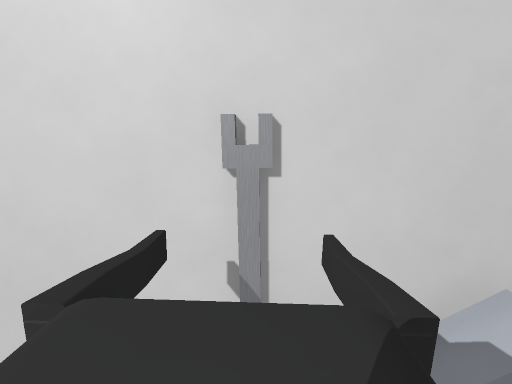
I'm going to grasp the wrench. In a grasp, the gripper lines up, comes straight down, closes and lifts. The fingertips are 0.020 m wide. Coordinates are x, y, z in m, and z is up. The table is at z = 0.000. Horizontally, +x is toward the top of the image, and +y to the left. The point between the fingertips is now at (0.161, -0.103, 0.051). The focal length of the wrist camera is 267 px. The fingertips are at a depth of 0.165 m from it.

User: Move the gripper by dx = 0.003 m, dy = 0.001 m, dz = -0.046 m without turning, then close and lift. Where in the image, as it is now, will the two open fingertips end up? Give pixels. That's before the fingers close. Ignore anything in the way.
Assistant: (185, 218) and (308, 222)

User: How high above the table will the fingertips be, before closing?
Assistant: 0.005 m

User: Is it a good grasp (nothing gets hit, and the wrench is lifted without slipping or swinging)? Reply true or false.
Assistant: true

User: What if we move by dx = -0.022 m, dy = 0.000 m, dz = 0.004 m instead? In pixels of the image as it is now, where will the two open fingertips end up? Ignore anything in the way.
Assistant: (166, 281) and (322, 285)

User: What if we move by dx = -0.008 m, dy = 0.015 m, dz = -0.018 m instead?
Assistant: (155, 245) and (294, 249)
